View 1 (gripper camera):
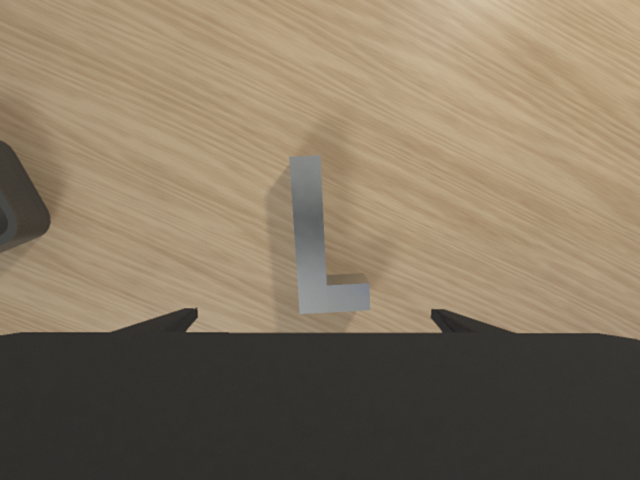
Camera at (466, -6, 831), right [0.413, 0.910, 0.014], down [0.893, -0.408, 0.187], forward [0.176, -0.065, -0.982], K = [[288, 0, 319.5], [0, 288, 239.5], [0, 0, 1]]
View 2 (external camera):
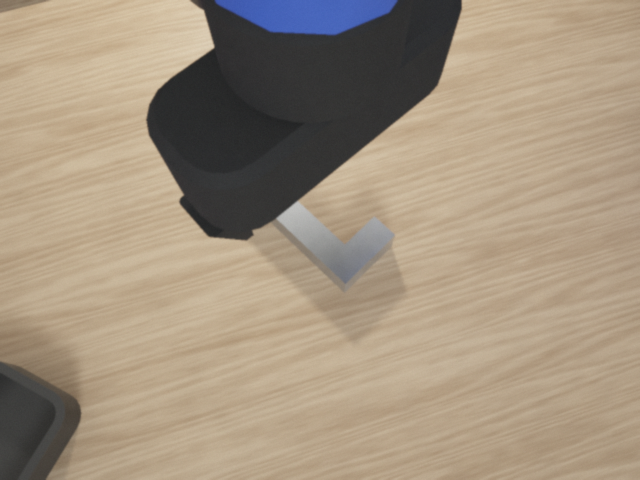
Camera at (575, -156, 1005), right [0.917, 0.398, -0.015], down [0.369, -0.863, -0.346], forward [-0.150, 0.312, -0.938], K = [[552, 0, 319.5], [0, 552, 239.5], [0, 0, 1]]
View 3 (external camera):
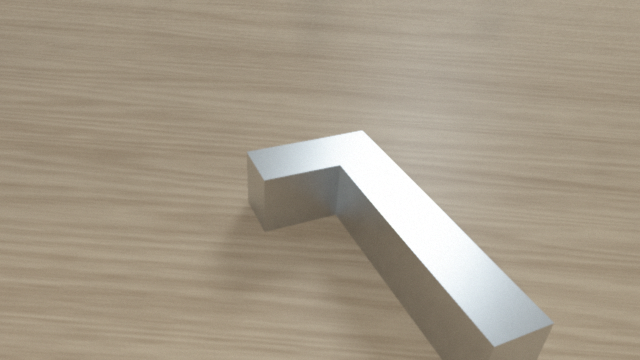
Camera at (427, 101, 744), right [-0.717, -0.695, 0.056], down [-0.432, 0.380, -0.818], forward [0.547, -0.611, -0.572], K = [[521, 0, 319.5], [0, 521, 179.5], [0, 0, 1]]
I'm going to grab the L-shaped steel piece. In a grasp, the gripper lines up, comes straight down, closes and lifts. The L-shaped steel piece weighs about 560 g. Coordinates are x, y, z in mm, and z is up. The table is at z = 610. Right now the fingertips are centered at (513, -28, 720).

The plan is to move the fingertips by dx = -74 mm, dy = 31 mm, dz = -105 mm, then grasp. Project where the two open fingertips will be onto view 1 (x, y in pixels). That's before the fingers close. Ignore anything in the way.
(245, 144) and (379, 145)

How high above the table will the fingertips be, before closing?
4 mm

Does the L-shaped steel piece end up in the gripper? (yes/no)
no

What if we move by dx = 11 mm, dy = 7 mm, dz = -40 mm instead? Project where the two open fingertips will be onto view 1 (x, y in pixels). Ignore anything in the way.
(248, 292) and (421, 293)

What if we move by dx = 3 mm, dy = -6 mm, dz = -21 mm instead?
(207, 304) and (404, 305)
